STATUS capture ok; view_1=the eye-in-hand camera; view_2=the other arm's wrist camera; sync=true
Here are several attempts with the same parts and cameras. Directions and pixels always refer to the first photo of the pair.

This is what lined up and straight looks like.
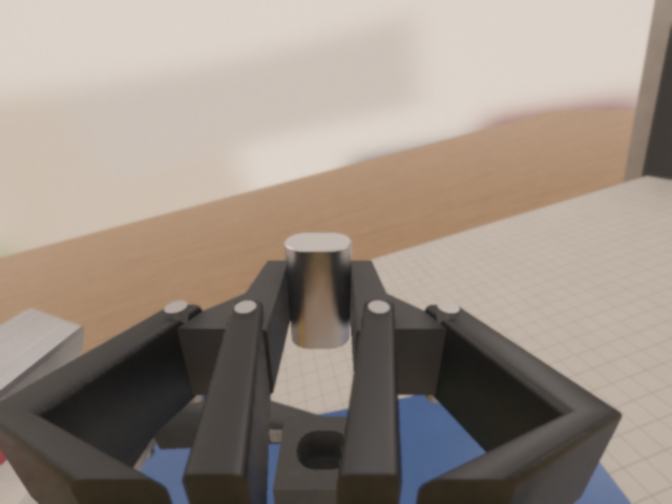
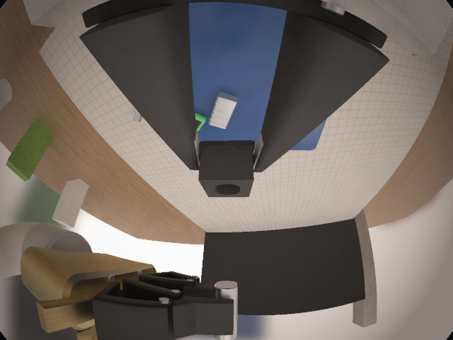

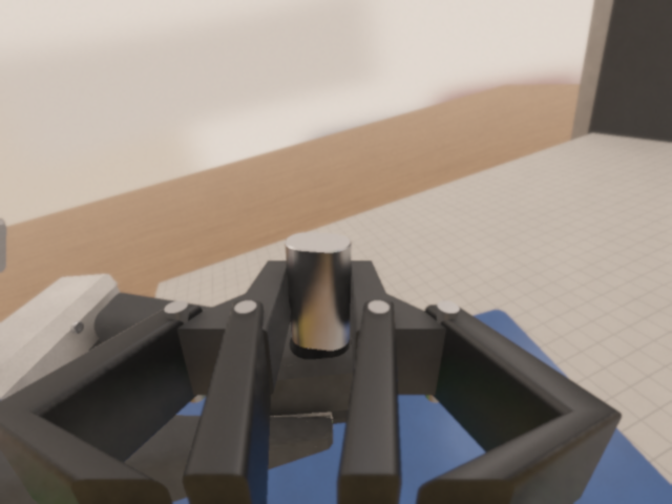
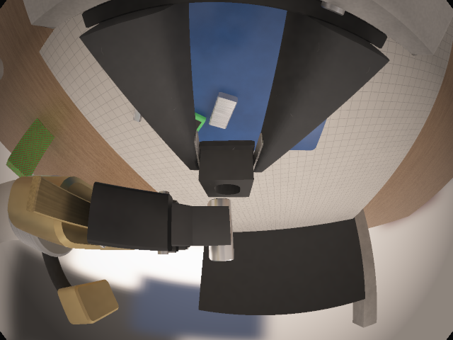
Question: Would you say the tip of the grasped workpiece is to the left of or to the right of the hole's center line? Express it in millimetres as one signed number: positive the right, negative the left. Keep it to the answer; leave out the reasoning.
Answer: 0
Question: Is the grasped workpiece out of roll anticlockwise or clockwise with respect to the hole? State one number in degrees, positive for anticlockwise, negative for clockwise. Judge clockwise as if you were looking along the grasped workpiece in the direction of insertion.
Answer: -16
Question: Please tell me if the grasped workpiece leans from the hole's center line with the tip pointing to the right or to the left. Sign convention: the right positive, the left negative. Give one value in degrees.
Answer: 0
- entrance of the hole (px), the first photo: [320, 341]
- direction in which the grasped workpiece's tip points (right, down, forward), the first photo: [0.00, 0.92, 0.39]

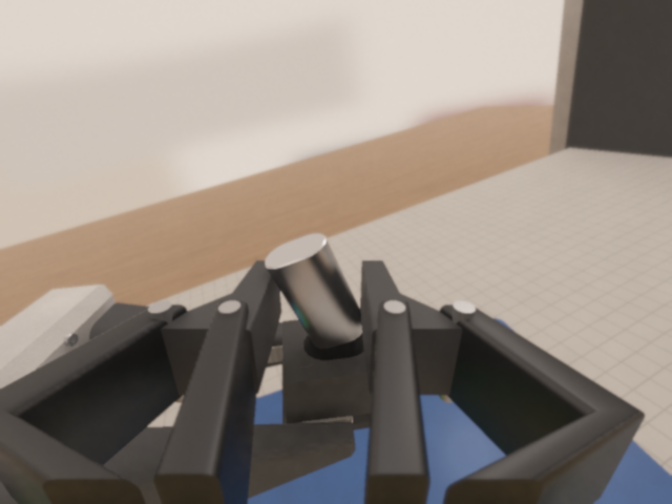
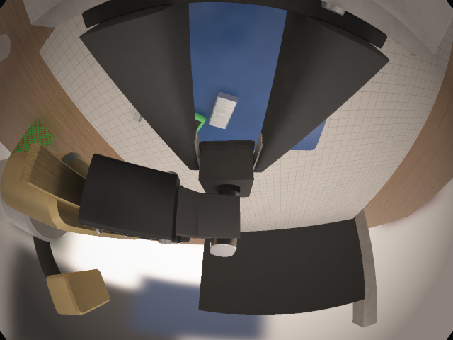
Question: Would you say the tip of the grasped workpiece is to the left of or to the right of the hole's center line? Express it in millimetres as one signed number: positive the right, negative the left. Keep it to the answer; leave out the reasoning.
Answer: 1
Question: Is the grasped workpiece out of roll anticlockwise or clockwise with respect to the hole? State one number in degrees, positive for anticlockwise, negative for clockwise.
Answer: -10
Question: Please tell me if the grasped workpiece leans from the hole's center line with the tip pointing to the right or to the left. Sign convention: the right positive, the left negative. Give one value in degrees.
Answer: 22
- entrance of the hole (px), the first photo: [335, 342]
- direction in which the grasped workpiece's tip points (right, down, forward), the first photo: [0.37, 0.81, 0.46]

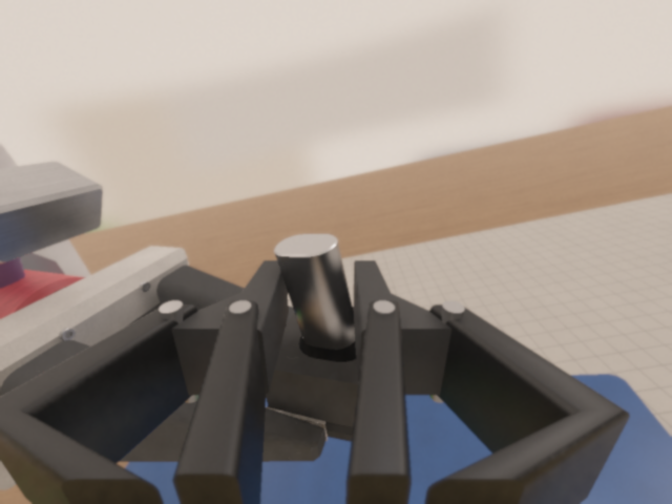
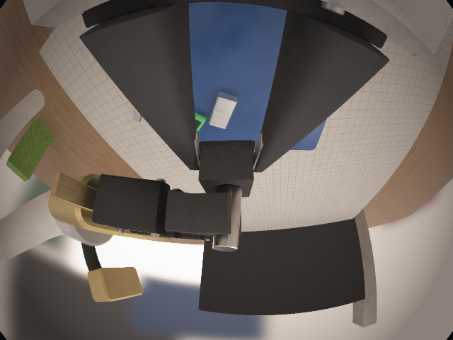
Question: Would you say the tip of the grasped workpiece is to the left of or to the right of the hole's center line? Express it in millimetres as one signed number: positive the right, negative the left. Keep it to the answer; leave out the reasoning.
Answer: 0
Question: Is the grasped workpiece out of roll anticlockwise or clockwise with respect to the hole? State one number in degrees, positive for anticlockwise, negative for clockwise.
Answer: -10
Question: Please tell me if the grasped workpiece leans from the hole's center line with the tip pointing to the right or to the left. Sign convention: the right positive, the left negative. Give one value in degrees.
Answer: 12
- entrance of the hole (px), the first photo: [331, 343]
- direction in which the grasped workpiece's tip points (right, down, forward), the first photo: [0.20, 0.88, 0.43]
